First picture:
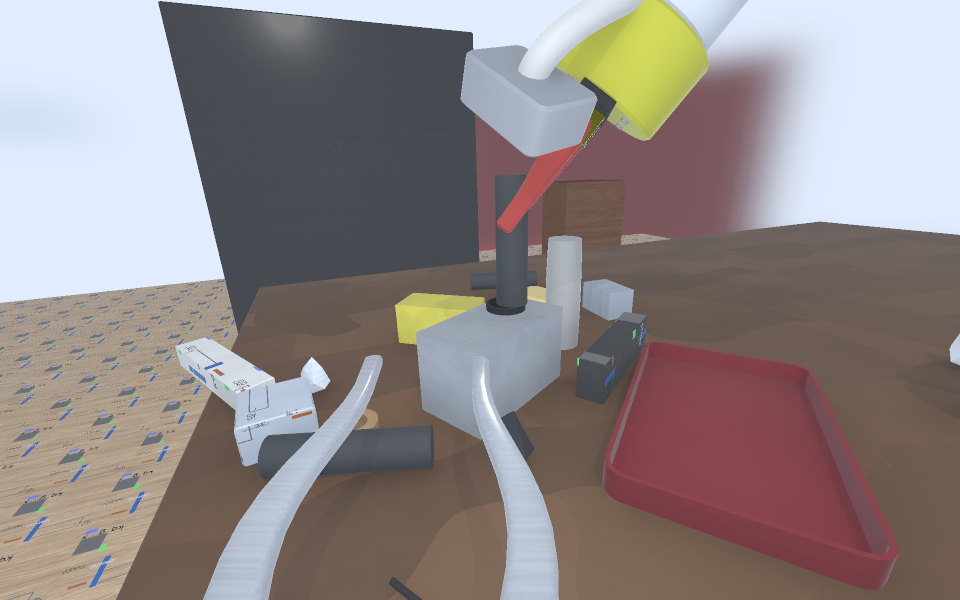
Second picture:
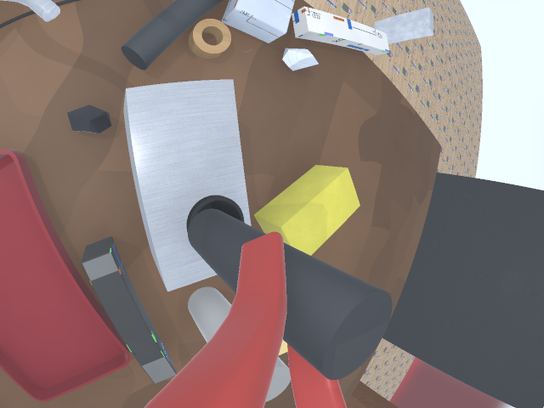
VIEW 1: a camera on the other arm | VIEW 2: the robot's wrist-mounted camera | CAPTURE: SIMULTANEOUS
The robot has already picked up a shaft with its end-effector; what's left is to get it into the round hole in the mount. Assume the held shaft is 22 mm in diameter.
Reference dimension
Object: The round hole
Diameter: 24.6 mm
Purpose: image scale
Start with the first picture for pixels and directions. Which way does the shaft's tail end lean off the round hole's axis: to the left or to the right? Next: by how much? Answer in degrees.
0°

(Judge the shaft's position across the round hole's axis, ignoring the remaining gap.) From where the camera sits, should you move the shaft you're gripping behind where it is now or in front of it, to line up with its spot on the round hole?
Behind

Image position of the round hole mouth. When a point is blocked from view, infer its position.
(505, 302)

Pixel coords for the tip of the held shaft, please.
(511, 302)

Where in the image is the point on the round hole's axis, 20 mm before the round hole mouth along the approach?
(505, 275)

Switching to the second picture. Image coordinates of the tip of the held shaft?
(210, 231)

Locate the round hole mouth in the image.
(218, 226)

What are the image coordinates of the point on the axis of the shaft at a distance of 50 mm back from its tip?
(267, 274)

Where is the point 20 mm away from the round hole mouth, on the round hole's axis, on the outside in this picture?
(236, 238)

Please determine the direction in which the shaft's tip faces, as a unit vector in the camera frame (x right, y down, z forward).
[-0.54, -0.19, 0.82]

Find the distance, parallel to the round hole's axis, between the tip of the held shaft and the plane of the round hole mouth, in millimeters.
0 mm

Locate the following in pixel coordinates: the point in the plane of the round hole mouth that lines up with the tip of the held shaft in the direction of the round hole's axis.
(210, 231)

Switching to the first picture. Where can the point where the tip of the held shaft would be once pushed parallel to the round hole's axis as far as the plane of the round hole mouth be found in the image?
(511, 302)
